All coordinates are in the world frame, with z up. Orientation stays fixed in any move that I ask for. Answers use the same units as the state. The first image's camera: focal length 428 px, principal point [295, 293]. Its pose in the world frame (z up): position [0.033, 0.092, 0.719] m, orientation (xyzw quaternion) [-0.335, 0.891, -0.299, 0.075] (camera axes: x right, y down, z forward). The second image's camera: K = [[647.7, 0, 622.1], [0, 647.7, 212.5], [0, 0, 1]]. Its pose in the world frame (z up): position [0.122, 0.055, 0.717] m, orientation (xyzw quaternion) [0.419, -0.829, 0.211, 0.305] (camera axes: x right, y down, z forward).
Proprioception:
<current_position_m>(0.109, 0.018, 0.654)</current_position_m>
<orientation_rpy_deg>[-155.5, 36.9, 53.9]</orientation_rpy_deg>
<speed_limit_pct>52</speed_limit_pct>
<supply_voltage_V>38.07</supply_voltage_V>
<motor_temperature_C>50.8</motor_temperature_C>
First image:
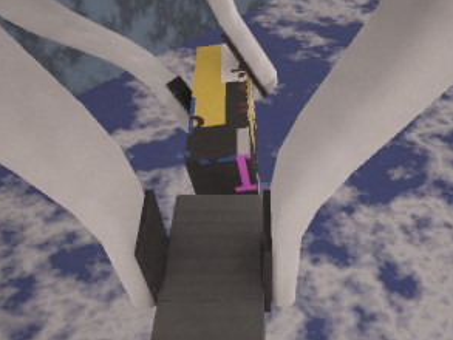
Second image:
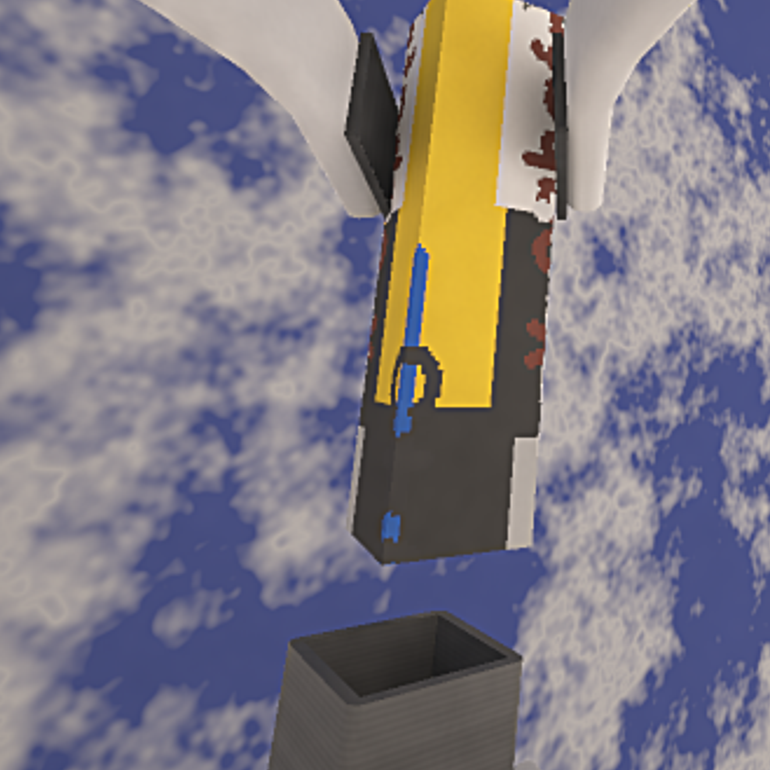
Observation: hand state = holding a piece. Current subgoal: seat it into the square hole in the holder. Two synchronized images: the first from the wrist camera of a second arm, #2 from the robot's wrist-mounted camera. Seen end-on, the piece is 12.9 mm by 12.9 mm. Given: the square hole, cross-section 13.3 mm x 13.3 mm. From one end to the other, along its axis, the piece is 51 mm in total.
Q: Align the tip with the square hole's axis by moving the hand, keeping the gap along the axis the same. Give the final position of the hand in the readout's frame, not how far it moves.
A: (0.109, 0.018, 0.651)
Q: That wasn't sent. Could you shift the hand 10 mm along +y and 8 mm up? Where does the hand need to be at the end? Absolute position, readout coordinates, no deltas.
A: (0.109, 0.028, 0.662)
